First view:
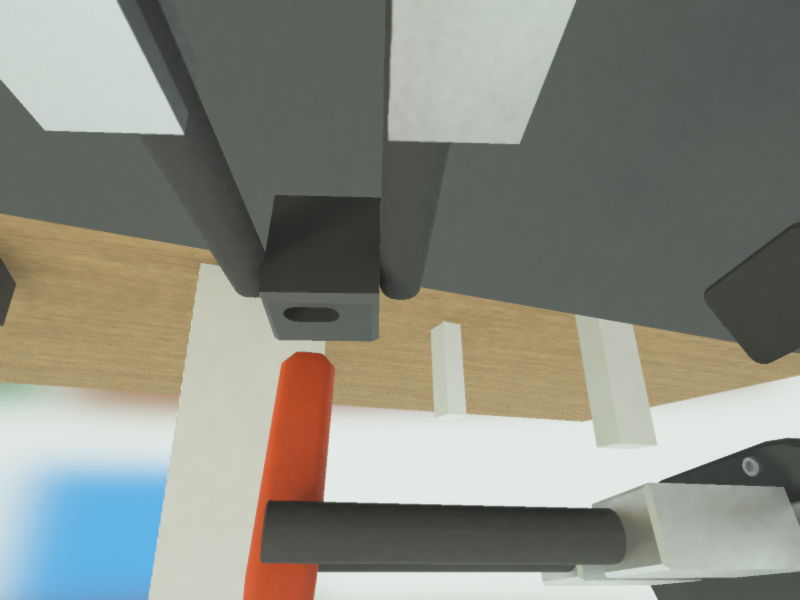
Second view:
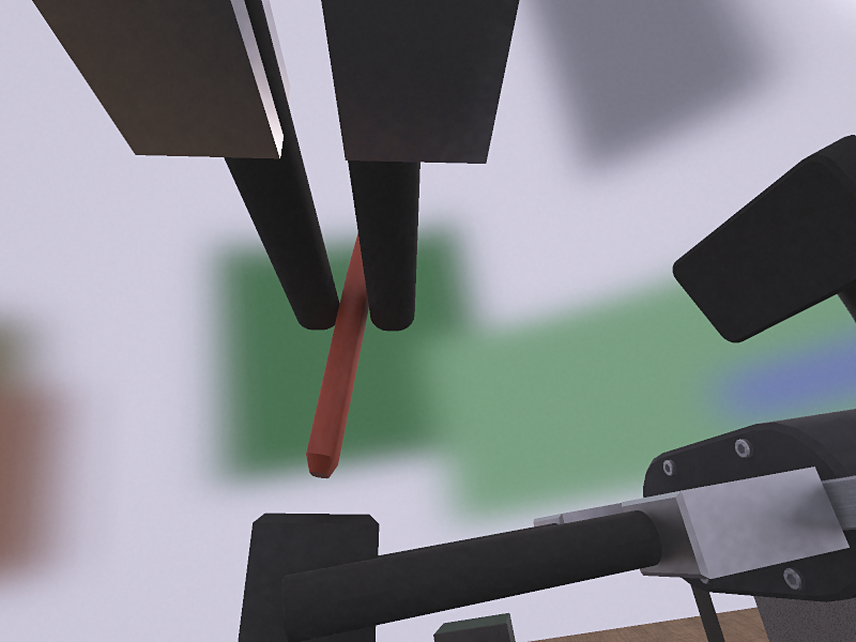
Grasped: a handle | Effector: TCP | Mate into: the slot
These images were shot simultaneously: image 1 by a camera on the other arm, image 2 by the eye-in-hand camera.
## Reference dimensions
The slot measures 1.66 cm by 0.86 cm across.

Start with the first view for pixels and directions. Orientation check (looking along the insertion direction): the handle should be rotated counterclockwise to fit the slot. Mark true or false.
True

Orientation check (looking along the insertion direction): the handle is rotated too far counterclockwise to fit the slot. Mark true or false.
False

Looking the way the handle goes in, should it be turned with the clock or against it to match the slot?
Against it

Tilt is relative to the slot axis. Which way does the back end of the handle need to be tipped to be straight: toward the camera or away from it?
The back end needs to be tipped away from the camera.

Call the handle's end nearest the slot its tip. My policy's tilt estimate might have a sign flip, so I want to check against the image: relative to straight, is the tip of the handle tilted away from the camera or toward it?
The tip is tilted away from the camera.

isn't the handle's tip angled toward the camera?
no

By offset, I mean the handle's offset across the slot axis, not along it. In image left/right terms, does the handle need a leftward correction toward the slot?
Yes

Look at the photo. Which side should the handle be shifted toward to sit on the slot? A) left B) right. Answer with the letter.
A

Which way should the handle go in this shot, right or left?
It should go left.

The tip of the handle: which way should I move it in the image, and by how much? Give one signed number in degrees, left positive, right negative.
2°

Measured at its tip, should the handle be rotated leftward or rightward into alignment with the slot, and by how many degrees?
Leftward, 2°

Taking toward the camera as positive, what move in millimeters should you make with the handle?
5.6 mm
